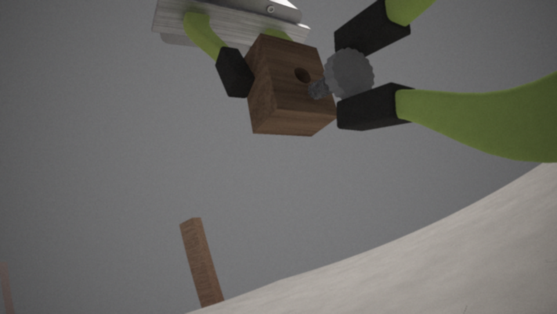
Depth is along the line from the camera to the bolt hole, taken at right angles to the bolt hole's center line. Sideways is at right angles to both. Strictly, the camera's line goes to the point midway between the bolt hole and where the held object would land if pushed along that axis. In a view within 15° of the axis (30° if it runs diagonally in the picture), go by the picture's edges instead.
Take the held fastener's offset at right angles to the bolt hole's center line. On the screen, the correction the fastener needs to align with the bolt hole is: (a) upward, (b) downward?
(a) upward
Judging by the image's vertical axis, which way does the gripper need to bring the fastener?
Up
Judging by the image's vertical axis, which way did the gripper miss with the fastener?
Down
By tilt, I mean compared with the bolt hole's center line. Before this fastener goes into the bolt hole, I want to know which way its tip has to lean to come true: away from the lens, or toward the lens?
Toward the lens
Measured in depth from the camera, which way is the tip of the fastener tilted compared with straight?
Away from the camera
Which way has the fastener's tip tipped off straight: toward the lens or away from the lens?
Away from the lens, by 21.2°.
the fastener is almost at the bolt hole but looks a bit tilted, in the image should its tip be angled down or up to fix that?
its tip should be angled down.
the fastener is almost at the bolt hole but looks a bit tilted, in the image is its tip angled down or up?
its tip is angled up.
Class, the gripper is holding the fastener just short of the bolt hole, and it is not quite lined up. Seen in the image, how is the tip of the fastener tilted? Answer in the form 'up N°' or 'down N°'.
up 7.2°
